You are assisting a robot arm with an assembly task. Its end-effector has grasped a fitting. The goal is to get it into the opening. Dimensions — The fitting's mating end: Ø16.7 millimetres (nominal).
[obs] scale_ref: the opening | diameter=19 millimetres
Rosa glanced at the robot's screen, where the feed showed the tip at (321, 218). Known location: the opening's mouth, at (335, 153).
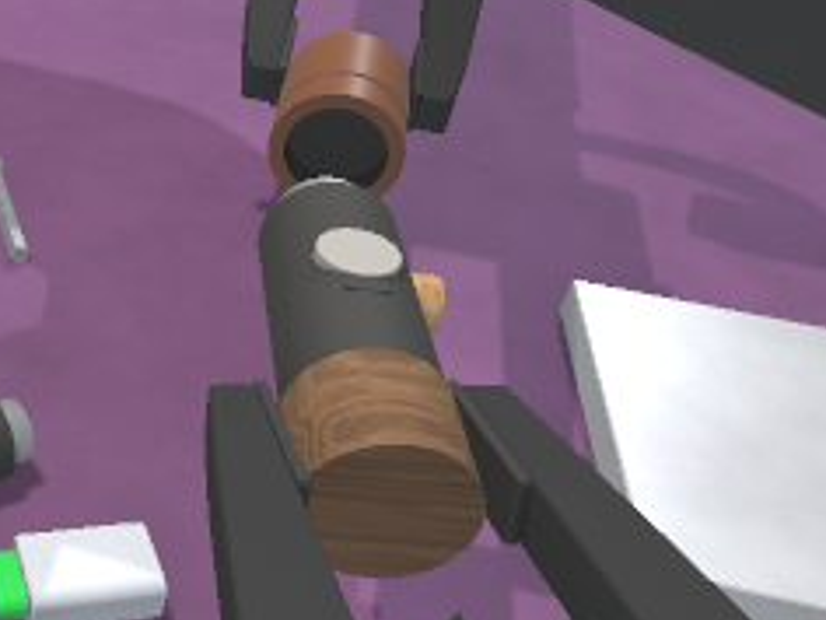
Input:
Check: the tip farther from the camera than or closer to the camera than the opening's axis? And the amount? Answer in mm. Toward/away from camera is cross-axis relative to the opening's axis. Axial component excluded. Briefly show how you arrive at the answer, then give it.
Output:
Tip at (321, 218), opening at (335, 153)
Gap along the axis ≈ 28.4 mm
Pushed straight in, it lands at (335, 134)
Its miss has a component of 18.9 px closer to the camera
Scale that way ≈ 4.69 px/mm
Offset = 18.9 / 4.69 = 4.0 mm
Final answer: 4.0 mm closer
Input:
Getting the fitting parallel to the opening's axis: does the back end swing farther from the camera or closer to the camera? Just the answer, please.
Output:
farther
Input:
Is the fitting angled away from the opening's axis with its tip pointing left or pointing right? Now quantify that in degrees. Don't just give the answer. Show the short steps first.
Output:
Tip at (321, 218)
50 mm back along its center line: (365, 418)
If it were straight, that would be at (287, 422)
The difference has a component of 77.0 px right
At about 7.8 px/mm, that's 77.0 / 7.8 = 9.9 mm
Its back end leans asin(9.9 / 50) = 11° that way, so its tip points left
Final answer: 11° left
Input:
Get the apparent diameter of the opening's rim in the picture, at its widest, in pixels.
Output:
104
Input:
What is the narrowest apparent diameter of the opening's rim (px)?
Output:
87
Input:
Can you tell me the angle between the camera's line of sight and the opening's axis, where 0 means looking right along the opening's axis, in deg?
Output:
31
